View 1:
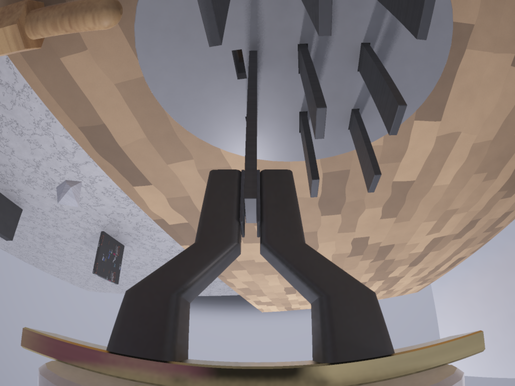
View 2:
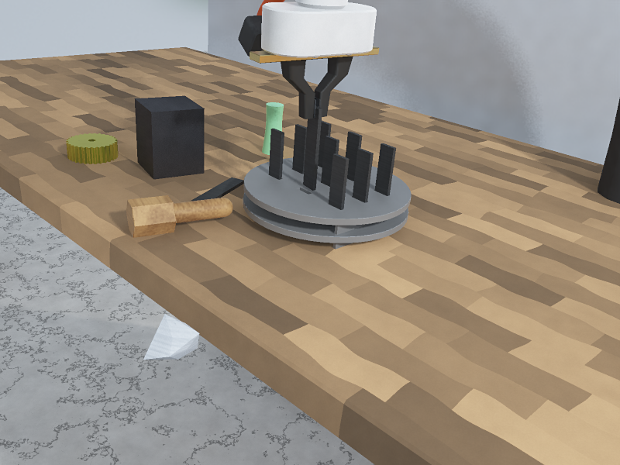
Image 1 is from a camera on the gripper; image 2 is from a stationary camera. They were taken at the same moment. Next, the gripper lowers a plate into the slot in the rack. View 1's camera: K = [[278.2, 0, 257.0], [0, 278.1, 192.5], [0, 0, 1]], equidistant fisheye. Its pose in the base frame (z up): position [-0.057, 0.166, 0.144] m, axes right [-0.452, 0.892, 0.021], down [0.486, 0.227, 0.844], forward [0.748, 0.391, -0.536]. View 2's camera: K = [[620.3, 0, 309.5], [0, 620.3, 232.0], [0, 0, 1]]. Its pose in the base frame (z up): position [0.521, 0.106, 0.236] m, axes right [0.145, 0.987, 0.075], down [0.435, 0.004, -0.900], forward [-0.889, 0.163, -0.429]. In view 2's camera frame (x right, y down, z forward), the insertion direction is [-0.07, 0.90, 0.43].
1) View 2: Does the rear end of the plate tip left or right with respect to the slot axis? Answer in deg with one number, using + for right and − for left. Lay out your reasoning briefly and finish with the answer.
Tip at (309, 187)
50 mm back along its center line: (313, 134)
If it were straight, that would be at (313, 133)
The difference has a component of 0.2 px left
At about 1.15 px/mm, that's 0.2 / 1.15 = 0.2 mm
Its rear end leans asin(0.2 / 50) = 0° that way
Final answer: 0

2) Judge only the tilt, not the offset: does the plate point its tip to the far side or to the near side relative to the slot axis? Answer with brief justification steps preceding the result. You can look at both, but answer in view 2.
If it were straight, the plate would be seen about 69° from end-on
It's seen about 67° from end-on
Its rear end leans 69 - 67 = 2° to the near side, so its tip points to the far side
Final answer: far side

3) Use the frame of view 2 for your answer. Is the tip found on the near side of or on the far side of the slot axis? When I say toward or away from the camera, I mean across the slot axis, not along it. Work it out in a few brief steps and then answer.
View 2: tip at (309, 187), slot at (304, 190)
View 1: tip at (253, 64), slot at (239, 64)
Let g be the gap along the axis, d the offset away from view 2's camera, and s the offset to the right in view 2
s ≈ 4.5 mm
In view 2 it looks 3.4 mm out along the axis: 0.93 g + 0.37 d = 3.4
In view 1 it looks -0.5 mm out along the axis: 0.52 g - 0.73 d + 0.45 s = -0.5
Solving: g = 1.8 mm, d = 4.7 mm
Final answer: far side

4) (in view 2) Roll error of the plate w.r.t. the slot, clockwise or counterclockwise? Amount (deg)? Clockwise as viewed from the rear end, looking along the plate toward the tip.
clockwise, 7°
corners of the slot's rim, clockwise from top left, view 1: (231, 50), (241, 49), (247, 78), (237, 79)
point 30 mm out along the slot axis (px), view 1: (237, 104)
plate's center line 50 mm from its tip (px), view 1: (251, 145)
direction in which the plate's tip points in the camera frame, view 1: [0.00, -0.86, 0.52]
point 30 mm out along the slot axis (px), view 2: (306, 159)
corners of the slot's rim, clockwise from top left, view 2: (296, 188), (300, 187), (312, 193), (308, 194)
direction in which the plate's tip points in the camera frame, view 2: [-0.07, 0.89, 0.45]
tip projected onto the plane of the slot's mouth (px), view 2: (309, 189)
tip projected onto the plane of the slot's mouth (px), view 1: (253, 62)
